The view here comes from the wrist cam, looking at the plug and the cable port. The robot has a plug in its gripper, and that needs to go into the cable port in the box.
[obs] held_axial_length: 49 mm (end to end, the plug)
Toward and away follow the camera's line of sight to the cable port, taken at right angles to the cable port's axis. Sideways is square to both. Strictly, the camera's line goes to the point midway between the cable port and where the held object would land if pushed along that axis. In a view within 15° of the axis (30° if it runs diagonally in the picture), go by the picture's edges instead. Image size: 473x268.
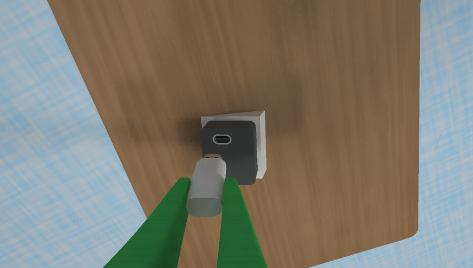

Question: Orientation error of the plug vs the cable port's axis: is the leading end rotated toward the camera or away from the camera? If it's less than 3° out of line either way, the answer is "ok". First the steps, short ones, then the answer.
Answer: Leading end at [212, 157]
30 mm back along its center line: [208, 184]
If it were straight, that would be at [197, 184]
The difference has a component of 5.0 px toward the camera
At about 1.63 px/mm, that's 5.0 / 1.63 = 3.1 mm
Its tail end leans asin(3.1 / 30) = 6° that way, so its leading end points away from the camera
Final answer: Away
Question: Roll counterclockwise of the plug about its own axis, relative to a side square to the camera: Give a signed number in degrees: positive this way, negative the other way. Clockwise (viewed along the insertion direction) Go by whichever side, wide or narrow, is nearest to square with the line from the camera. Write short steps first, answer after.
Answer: Across its leading end, its midline runs from [203, 157] to [221, 157]
Square to the camera, that would run from [203, 156] to [221, 159]
So it's rolled about 10° counterclockwise
Final answer: 10
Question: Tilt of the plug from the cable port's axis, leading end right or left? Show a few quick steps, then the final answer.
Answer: Leading end at [212, 157]
30 mm back along its center line: [208, 184]
If it were straight, that would be at [197, 184]
The difference has a component of 9.0 px right
At about 1.98 px/mm, that's 9.0 / 1.98 = 4.5 mm
Its tail end leans asin(4.5 / 30) = 9° that way, so its leading end points left
Final answer: Left
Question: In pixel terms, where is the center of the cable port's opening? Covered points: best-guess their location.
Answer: [222, 139]
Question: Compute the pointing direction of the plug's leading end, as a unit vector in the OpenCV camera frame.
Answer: [-0.01, -0.37, 0.93]
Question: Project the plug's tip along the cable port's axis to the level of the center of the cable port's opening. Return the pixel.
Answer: [221, 141]
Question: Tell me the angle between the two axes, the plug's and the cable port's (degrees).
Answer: 10°
